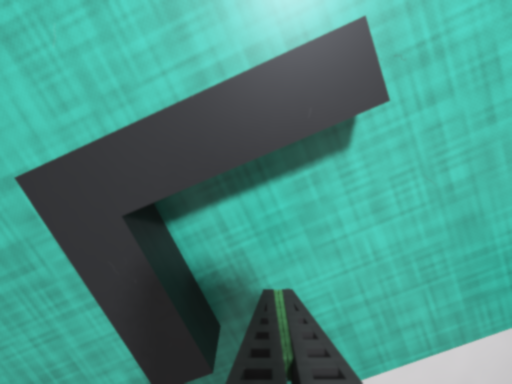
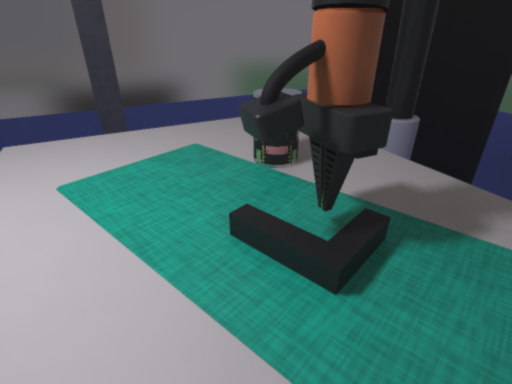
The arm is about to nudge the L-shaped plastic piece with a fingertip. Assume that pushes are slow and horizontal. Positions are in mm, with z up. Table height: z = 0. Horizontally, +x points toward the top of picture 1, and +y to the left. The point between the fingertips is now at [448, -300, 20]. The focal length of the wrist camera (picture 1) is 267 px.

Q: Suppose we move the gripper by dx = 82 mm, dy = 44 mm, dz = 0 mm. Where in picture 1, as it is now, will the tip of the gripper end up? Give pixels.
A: [155, 93]

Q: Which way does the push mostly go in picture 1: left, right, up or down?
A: up

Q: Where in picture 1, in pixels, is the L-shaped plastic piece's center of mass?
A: [183, 201]

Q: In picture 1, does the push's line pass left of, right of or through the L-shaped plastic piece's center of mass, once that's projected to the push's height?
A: Right of it

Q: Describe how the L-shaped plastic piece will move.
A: It slides, and turns counterclockwise by about 20° (seen from above).
